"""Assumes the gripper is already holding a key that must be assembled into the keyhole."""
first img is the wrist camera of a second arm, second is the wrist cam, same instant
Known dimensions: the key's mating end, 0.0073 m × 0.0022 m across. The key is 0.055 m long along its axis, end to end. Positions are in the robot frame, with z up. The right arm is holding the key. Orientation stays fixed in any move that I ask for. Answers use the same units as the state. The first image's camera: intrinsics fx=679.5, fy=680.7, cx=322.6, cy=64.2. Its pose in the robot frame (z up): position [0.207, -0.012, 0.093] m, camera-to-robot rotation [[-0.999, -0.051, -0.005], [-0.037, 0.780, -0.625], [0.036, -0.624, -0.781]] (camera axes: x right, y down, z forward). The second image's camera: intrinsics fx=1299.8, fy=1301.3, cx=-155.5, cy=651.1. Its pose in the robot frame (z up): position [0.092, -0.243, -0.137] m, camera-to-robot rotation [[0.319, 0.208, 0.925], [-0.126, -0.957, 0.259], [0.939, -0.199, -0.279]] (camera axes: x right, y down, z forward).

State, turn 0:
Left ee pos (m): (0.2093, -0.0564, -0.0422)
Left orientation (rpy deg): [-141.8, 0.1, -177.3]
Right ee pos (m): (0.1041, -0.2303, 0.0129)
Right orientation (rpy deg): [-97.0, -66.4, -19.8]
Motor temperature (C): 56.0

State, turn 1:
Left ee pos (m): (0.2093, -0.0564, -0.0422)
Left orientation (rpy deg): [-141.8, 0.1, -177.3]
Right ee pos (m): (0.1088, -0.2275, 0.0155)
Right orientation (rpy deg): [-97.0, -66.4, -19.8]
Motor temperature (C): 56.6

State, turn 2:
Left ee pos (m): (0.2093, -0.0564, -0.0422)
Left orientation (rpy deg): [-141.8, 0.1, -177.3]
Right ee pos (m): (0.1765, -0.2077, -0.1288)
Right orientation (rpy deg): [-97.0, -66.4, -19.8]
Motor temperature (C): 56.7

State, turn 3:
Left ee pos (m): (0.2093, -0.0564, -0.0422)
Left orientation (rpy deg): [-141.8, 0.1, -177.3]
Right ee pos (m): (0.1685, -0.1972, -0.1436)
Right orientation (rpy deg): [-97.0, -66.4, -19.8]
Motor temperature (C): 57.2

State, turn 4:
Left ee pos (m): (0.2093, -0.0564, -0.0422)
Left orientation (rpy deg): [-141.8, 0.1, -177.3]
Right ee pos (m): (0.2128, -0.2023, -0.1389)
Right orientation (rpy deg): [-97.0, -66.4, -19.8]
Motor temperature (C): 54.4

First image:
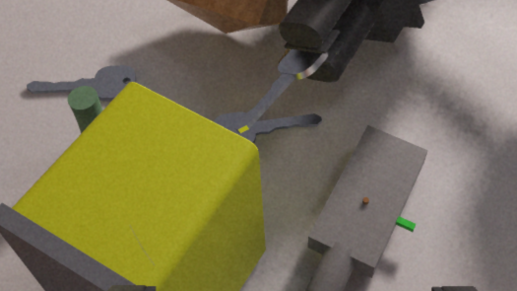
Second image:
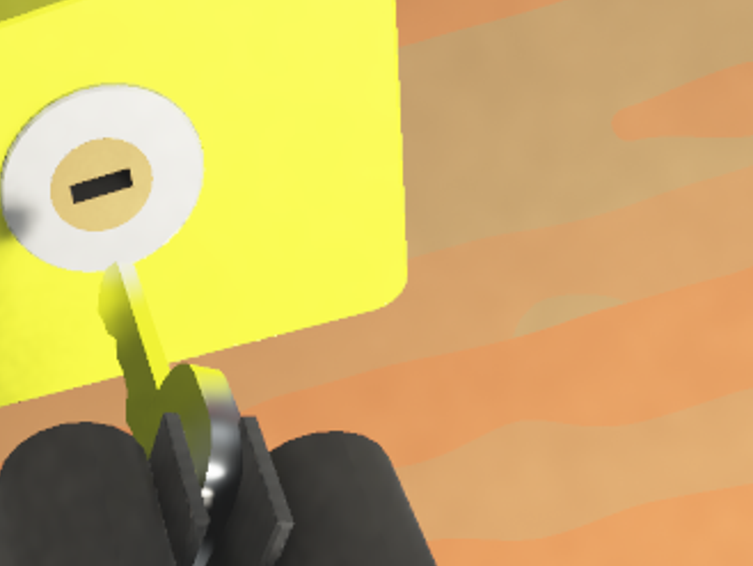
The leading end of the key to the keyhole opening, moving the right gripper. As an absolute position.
(0.2206, -0.1846, -0.1381)
